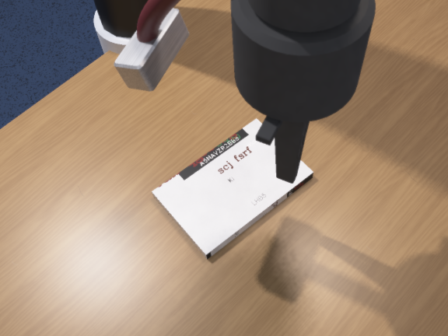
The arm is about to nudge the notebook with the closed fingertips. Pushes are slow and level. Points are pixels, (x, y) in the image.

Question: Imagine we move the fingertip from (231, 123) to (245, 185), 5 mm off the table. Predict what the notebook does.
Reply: It slides, and turns clockwise by about 25° (seen from above).

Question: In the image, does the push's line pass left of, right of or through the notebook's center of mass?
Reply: Right of it

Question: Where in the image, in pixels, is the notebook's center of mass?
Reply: (233, 184)

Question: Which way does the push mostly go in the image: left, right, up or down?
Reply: down
